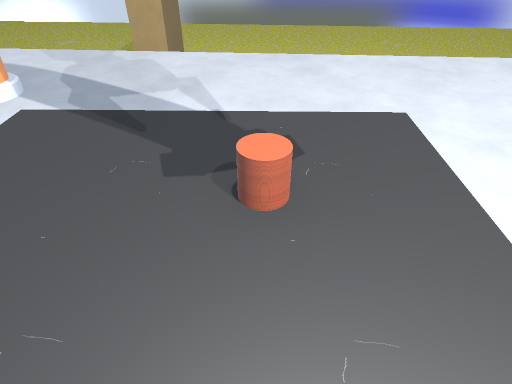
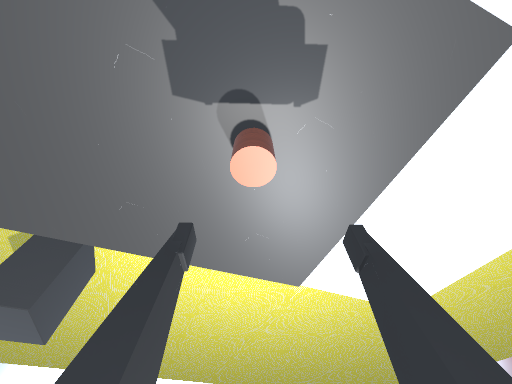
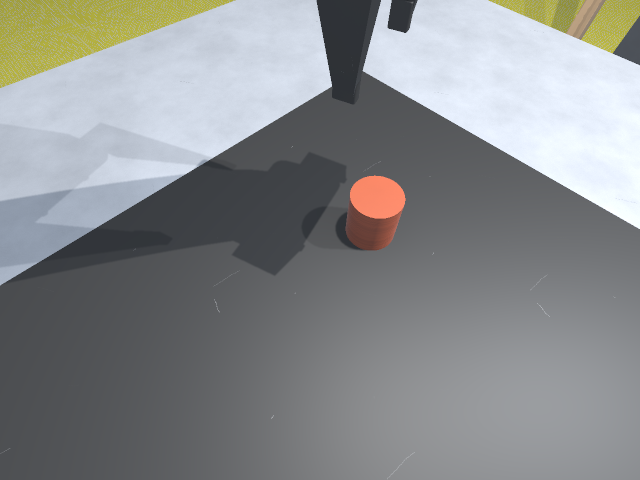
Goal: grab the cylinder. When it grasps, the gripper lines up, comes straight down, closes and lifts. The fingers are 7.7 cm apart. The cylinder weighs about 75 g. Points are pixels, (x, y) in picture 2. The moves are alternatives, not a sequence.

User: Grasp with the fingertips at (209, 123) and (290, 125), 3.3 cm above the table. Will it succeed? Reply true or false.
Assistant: false

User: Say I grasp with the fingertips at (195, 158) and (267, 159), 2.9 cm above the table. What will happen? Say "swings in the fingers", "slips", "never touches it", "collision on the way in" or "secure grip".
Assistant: collision on the way in

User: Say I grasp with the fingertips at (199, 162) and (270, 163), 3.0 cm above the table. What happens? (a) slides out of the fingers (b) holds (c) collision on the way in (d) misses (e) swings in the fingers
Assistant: c

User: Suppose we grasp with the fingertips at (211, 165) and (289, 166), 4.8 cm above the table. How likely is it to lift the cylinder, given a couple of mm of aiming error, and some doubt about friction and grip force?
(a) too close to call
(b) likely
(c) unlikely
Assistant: a
